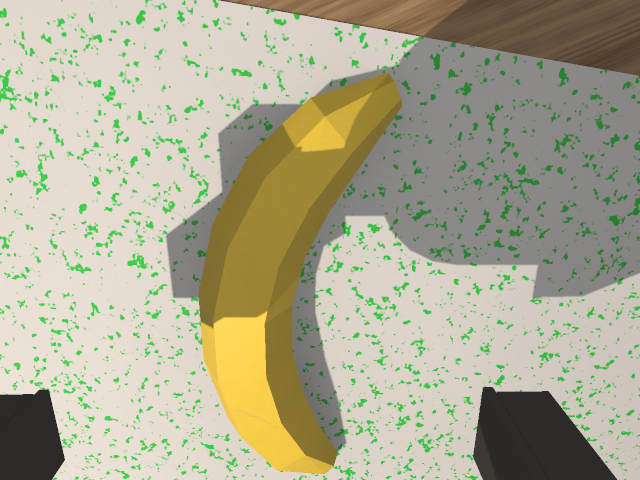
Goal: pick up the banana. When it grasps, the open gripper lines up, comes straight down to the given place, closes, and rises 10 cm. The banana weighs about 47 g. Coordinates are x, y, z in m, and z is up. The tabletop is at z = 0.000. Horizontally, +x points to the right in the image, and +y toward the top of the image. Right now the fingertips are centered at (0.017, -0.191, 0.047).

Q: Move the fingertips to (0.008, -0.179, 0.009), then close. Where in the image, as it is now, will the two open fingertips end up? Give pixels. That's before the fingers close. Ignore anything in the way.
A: (91, 299) and (405, 298)

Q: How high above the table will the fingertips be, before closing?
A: 0.009 m

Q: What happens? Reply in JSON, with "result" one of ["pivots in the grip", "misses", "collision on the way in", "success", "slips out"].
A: {"result": "success"}
